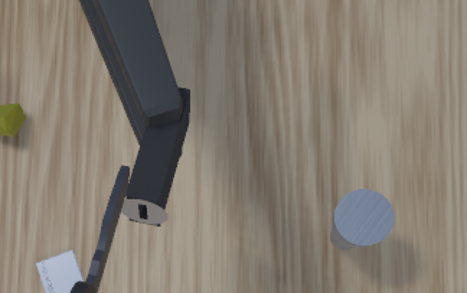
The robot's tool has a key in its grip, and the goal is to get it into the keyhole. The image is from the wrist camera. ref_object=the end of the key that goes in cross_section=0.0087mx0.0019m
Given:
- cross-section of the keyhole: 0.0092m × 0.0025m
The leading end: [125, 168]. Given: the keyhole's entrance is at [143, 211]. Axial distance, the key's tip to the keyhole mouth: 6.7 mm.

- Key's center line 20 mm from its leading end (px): [103, 243]
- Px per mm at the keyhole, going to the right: 3.5
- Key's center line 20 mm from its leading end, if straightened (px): [103, 241]
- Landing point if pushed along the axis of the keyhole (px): [132, 144]
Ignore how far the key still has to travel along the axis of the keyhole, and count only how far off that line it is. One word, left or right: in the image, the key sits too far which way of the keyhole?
left
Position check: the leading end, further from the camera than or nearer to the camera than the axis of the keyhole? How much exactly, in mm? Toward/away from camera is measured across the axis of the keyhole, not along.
34.7 mm nearer
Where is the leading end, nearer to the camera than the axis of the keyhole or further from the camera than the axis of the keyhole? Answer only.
Nearer
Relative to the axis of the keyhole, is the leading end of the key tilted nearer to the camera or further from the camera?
Nearer
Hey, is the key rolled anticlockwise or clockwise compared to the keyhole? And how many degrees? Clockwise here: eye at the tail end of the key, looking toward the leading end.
0 degrees
